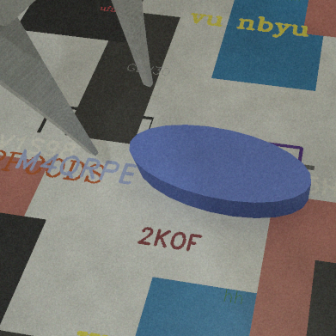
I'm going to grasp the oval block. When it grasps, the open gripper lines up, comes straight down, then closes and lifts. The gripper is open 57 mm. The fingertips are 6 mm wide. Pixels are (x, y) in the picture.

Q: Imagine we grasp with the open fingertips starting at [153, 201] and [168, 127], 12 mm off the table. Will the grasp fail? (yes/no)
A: no
